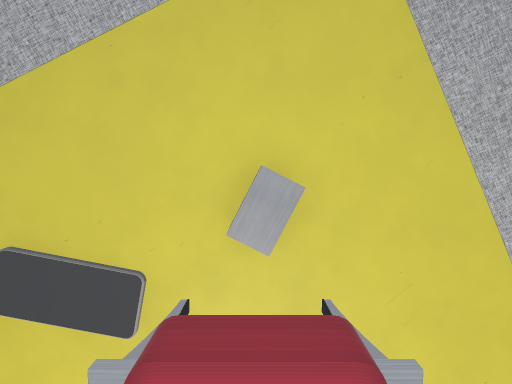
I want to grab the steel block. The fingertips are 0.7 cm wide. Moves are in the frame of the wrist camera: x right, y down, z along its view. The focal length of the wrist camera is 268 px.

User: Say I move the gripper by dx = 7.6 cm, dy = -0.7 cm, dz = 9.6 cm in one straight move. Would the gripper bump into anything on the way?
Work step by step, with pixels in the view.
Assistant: Path of the gripper's tip: [255, 305] to [341, 251]
Height above the table: 14.0 cm to 4.4 cm
Nothing is in the way.
Answer: No

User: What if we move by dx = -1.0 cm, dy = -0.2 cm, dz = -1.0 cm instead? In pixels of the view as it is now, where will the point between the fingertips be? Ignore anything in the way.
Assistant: [234, 310]

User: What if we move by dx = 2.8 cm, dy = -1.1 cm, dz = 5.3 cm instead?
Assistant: [294, 259]

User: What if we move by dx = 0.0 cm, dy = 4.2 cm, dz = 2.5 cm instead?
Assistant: [255, 356]

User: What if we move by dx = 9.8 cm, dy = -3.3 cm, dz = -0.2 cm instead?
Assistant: [445, 242]
